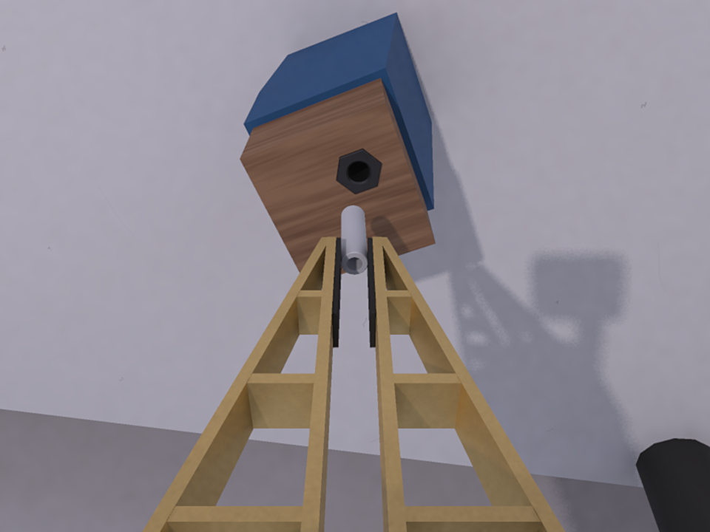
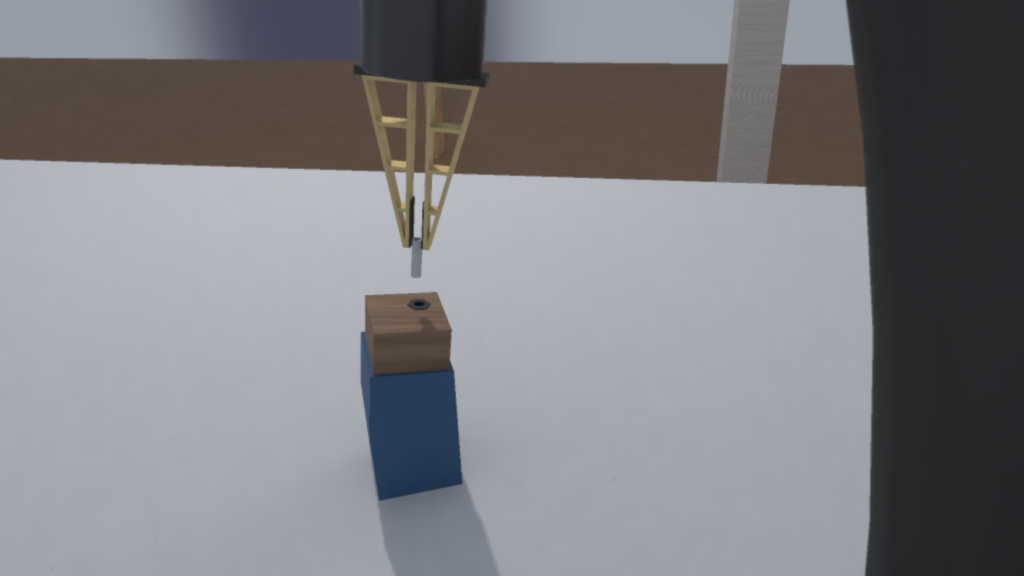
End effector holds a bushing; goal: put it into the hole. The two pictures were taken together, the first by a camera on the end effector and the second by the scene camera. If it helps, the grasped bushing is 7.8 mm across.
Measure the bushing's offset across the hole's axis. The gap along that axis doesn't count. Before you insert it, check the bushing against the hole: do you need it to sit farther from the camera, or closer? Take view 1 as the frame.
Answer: Closer
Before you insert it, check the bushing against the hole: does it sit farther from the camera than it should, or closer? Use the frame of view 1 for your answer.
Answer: Farther
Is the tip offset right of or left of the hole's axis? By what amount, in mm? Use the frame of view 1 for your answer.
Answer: 2.4 mm left
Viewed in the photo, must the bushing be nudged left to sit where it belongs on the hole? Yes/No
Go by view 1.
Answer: No
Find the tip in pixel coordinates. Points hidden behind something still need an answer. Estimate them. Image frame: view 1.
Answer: [353, 216]
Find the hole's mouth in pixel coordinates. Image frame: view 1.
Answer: [358, 172]
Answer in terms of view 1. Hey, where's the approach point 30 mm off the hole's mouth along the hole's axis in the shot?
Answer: [360, 209]
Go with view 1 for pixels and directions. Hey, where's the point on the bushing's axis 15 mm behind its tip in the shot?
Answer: [353, 238]
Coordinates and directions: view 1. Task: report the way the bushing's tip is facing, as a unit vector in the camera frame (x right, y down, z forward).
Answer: [-0.02, -0.54, 0.84]
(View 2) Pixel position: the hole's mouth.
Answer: [419, 303]
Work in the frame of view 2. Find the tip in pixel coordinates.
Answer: [415, 275]
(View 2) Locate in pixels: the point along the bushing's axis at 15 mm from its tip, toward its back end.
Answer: [416, 257]
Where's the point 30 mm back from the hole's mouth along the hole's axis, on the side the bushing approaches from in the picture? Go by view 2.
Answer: [420, 267]
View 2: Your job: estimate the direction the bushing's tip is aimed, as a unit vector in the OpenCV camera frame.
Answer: [-0.09, 0.89, 0.44]
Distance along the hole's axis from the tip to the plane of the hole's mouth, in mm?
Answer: 25.3 mm
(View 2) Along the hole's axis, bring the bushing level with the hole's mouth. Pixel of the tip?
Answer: [414, 306]
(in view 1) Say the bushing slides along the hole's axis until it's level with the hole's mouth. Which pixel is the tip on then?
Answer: [352, 184]
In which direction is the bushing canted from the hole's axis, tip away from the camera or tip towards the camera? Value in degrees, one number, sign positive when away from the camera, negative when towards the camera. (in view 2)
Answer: 0.1
